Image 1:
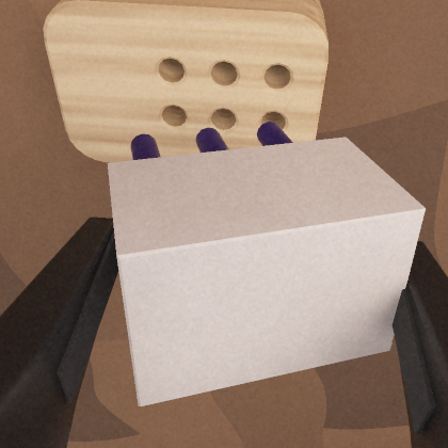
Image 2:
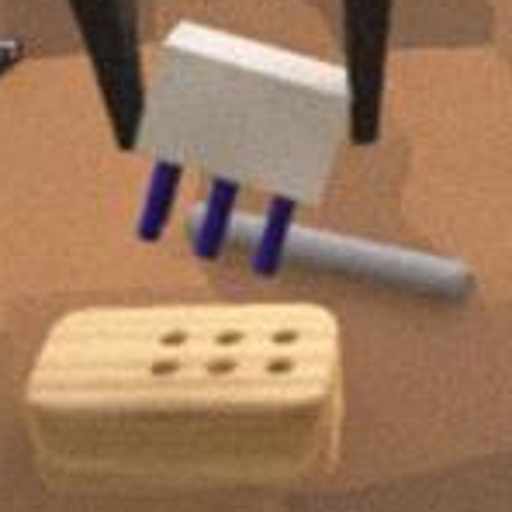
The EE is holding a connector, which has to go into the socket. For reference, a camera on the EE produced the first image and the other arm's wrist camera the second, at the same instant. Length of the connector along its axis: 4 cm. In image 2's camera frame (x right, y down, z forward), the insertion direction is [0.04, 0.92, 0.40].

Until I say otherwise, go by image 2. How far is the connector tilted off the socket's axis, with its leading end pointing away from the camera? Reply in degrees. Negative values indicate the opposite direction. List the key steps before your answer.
If it were straight, the connector would be seen about 64° from end-on
It's seen about 71° from end-on
Its tail end leans 71 - 64 = 7° further from the camera, so its leading end points nearer to the camera
Answer: -7

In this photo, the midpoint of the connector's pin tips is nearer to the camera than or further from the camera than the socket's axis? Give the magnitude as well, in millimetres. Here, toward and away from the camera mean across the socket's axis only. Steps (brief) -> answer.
Image 2: leading end at (209, 246), socket at (224, 351)
Image 1: leading end at (208, 167), socket at (223, 99)
Let g be the gap along the axis, d the offset away from image 2's camera, and s the offset to the right in image 2
s ≈ -0.7 mm
In image 2 it looks 21.2 mm out along the axis: 0.87 g + 0.5 d = 21.2
In image 1 it looks 13.4 mm out along the axis: 0.51 g - 0.81 d - 0.29 s = 13.4
Solving: g = 24.8 mm, d = -0.7 mm
Answer: nearer, 0.7 mm

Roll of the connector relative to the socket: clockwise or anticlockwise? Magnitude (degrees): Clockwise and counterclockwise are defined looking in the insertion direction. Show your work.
Across its leading end, its midline runs from (144, 227) to (274, 265)
Matched to the socket, that would run from (144, 227) to (274, 265)
So it's rolled about 0°
Answer: 0 degrees

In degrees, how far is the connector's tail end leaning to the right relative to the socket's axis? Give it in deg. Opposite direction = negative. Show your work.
Leading end at (209, 246)
30 mm back along its center line: (248, 107)
If it were straight, that would be at (194, 108)
The difference has a component of 54.7 px to the right
At about 5.11 px/mm, that's 54.7 / 5.11 = 10.7 mm
Its tail end leans asin(10.7 / 30) = 21° that way, so its leading end points to the left
Answer: 21
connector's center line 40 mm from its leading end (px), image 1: (277, 311)
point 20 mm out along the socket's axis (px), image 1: (214, 149)
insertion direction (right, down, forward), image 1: [0.08, -0.65, 0.76]
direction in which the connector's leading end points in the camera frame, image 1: [-0.26, -0.50, 0.83]
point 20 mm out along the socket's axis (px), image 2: (214, 266)
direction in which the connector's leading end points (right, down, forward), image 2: [-0.29, 0.93, 0.22]
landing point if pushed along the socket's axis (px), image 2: (221, 353)
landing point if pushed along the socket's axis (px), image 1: (221, 102)

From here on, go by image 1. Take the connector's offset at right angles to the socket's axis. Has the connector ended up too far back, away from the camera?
Yes

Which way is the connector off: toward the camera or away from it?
Away from the camera, 0.9 mm.
